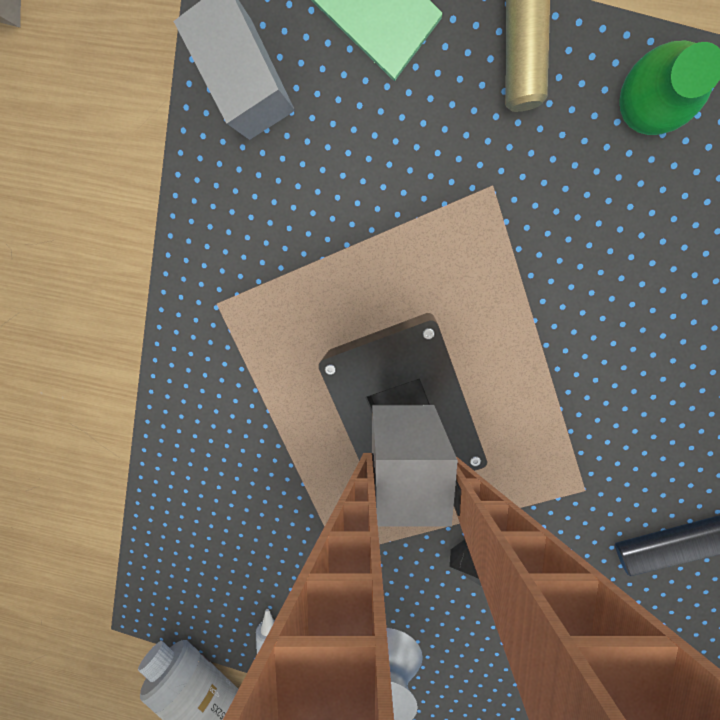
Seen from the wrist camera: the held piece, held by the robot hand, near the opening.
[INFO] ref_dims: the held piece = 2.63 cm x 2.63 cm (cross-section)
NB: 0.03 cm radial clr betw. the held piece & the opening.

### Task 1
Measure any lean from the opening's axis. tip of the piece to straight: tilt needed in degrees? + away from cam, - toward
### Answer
+2°
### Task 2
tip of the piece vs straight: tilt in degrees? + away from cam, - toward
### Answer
-2°
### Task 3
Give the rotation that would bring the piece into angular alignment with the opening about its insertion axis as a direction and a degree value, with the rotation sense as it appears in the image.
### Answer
anticlockwise 22 deg
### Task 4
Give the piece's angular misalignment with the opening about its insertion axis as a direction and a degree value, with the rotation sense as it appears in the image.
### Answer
clockwise 22 deg
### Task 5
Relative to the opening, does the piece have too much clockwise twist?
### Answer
Yes.
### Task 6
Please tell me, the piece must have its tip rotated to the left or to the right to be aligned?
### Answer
To the right.
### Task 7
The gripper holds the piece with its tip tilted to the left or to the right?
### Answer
The tip is tilted to the left.
